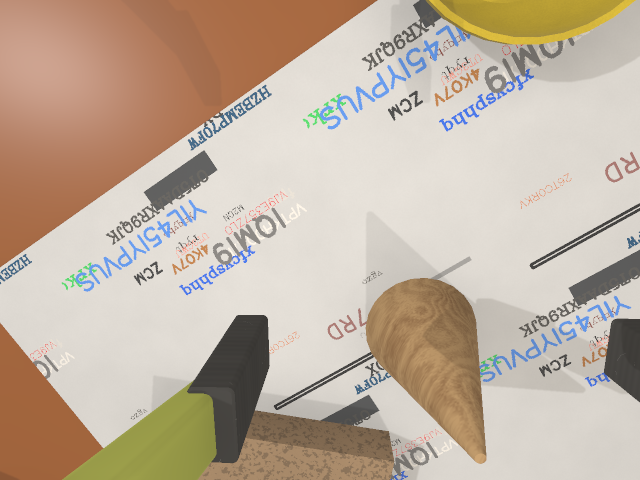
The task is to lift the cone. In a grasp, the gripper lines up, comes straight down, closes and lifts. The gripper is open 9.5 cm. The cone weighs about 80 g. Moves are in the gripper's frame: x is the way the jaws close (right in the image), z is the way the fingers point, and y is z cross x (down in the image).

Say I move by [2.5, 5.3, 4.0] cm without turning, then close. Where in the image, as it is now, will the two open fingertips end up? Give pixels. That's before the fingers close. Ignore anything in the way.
[350, 416] and [587, 422]

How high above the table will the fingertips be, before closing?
8.4 cm

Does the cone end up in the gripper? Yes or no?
Yes

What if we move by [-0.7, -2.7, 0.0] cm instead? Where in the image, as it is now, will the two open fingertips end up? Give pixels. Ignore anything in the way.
[242, 251] and [594, 252]
